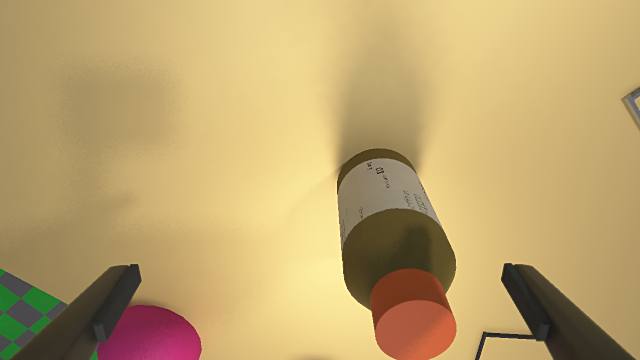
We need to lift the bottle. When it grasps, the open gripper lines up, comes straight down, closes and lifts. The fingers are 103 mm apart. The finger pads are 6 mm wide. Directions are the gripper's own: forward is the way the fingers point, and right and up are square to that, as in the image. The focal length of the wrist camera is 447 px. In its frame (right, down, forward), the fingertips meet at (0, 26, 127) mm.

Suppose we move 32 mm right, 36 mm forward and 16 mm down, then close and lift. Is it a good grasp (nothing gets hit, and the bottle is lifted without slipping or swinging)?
No.

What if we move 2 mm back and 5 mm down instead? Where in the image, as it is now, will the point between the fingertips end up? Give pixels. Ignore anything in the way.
(321, 292)

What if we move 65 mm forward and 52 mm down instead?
(321, 277)

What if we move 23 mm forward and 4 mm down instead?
(321, 240)

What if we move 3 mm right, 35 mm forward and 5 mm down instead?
(328, 225)
